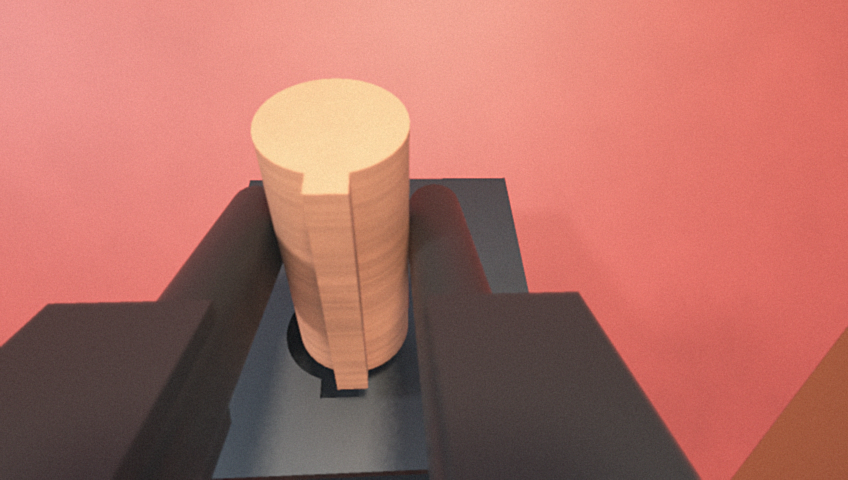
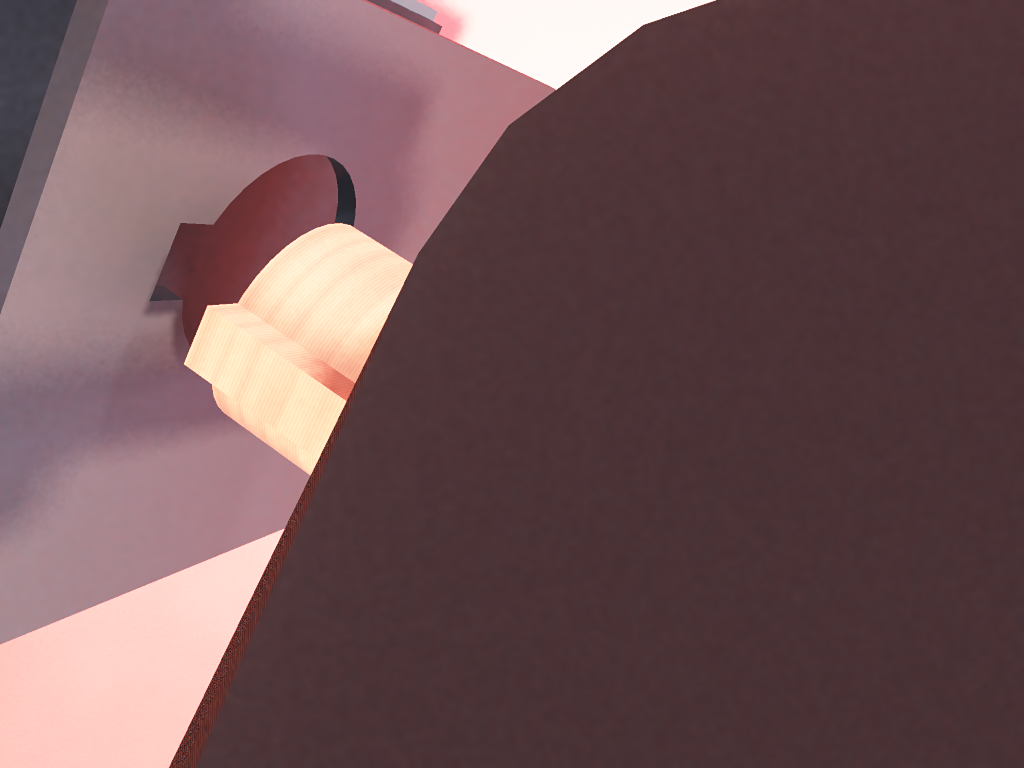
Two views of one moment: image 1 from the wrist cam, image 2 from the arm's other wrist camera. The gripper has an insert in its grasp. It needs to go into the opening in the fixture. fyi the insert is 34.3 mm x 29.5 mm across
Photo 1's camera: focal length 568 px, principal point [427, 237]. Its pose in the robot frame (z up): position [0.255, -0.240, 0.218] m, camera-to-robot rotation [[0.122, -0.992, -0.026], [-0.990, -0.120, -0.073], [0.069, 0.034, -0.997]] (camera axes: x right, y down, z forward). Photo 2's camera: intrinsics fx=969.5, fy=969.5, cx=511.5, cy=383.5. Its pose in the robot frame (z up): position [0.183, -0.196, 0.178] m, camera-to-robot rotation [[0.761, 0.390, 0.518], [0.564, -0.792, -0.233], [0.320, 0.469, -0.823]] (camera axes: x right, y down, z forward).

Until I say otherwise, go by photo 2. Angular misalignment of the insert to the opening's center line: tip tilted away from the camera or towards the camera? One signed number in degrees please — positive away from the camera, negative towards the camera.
-1
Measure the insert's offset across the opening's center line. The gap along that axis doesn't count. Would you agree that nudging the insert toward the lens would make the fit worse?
Yes
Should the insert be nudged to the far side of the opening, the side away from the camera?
Yes
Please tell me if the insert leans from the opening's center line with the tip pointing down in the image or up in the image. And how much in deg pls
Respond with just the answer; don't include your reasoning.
1° down
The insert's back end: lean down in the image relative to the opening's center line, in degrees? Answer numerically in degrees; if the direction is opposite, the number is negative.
-1
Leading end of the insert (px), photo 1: [354, 324]
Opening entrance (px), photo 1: [342, 330]
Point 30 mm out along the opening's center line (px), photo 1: [334, 267]
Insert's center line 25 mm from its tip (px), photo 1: [348, 267]
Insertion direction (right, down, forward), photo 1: [-0.04, 0.65, 0.76]
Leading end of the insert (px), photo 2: [296, 323]
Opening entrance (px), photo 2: [275, 262]
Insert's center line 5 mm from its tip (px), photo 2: [325, 343]
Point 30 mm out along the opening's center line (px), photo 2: [447, 380]
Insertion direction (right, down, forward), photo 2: [-0.80, -0.53, 0.28]
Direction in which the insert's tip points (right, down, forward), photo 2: [-0.81, -0.52, 0.26]
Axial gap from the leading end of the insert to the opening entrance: 8.7 mm
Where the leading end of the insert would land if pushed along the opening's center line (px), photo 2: [248, 290]
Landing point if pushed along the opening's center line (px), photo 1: [356, 340]
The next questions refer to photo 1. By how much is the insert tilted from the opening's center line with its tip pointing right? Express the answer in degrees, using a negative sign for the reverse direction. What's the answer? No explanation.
0
